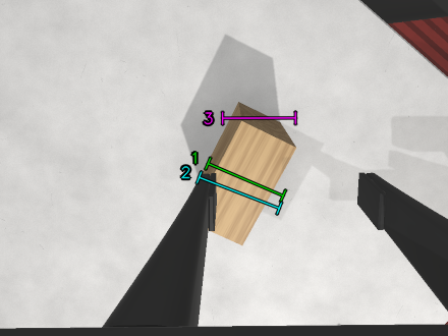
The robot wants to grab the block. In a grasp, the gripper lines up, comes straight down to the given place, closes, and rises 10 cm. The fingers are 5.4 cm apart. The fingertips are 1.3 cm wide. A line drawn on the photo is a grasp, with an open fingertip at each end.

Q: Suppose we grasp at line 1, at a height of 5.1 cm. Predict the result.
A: It's held firmly, and lifts cleanly.
